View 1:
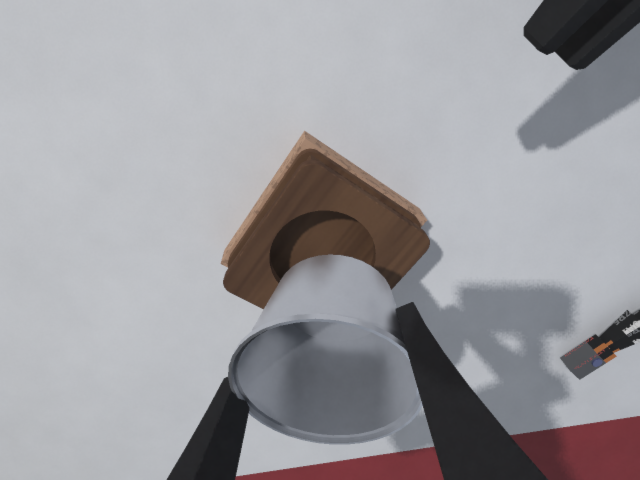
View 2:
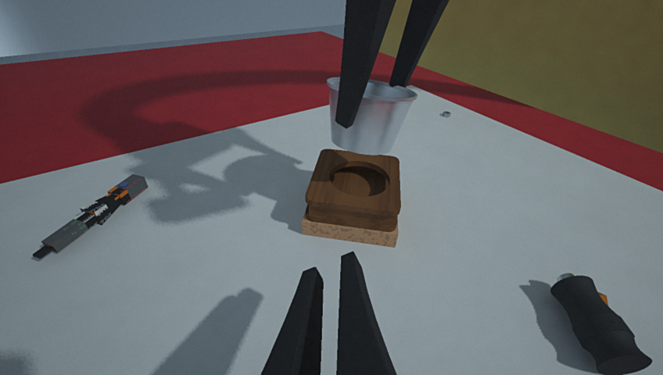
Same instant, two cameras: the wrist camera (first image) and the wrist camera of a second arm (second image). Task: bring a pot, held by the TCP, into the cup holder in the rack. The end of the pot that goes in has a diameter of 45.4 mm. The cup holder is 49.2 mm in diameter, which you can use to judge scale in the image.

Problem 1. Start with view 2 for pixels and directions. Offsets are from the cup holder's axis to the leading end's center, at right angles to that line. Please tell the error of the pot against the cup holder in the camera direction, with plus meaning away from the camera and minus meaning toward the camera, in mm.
-2 mm
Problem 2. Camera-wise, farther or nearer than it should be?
Nearer
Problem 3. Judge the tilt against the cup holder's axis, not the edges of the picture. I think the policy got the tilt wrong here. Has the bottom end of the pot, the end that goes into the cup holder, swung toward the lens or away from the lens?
toward
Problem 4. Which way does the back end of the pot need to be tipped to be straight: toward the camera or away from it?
The back end needs to be tipped toward the camera.
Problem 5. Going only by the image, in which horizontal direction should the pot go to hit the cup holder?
Rightward
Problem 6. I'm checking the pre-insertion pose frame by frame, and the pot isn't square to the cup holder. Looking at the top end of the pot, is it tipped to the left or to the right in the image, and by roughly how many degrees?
To the right, about 4°
